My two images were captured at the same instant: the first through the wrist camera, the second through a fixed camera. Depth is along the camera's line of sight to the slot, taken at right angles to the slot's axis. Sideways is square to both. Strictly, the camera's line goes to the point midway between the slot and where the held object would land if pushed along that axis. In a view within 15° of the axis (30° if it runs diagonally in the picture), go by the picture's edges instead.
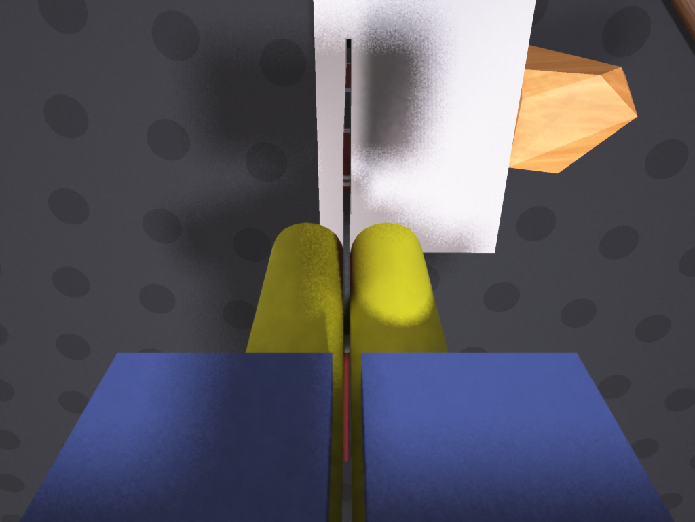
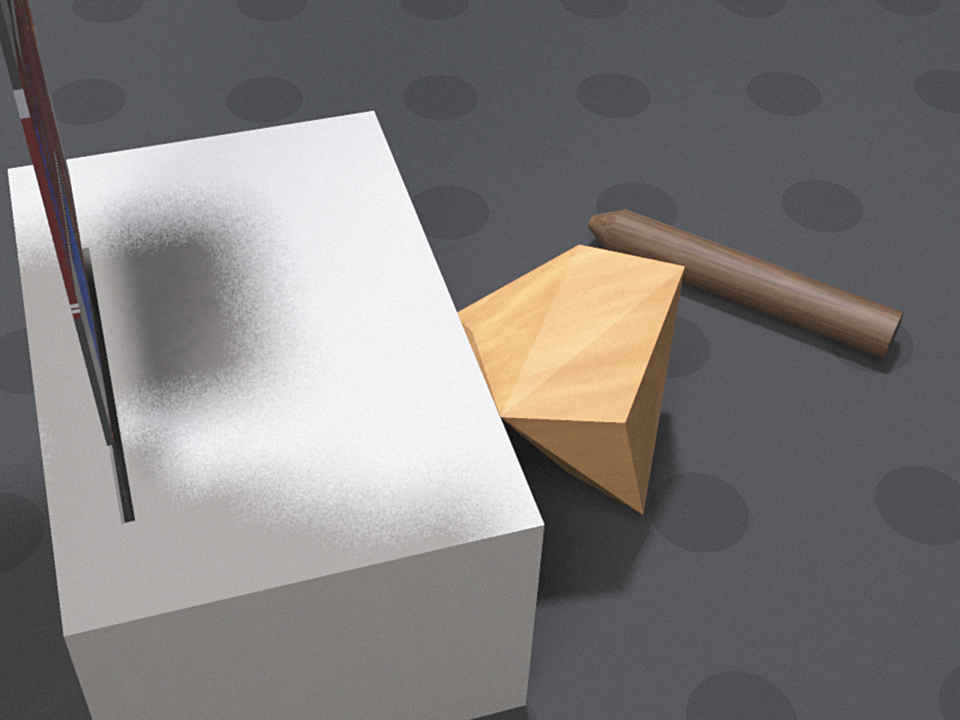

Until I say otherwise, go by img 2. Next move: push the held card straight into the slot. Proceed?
Yes. It's lined up and straight, so push it straight in.
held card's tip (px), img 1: (348, 148)
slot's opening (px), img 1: (348, 133)
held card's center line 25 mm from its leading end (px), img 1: (348, 179)
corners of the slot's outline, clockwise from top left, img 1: (346, 42), (351, 42), (350, 210), (346, 210)
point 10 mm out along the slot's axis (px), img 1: (348, 143)
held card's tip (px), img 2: (86, 297)
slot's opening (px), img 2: (104, 370)
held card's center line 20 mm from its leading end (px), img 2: (57, 182)
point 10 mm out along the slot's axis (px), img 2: (92, 321)
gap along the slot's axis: 14.5 mm
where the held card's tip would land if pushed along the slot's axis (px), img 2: (104, 370)
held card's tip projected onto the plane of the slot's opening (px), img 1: (348, 133)
